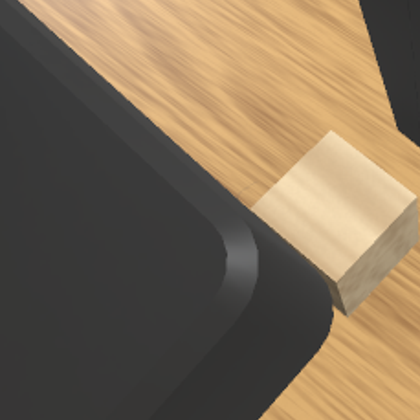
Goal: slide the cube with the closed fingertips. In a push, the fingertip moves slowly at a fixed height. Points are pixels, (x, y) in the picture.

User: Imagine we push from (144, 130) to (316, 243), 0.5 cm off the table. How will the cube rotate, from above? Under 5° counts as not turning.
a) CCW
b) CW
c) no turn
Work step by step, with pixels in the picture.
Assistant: In the picture, it goes mostly right.
The center of mass is at (339, 225). Projected to the push's height, it's at (343, 238).
The push's line passes below the center of mass.
Pushing right, below the center of mass, turns it counterclockwise.
Answer: a
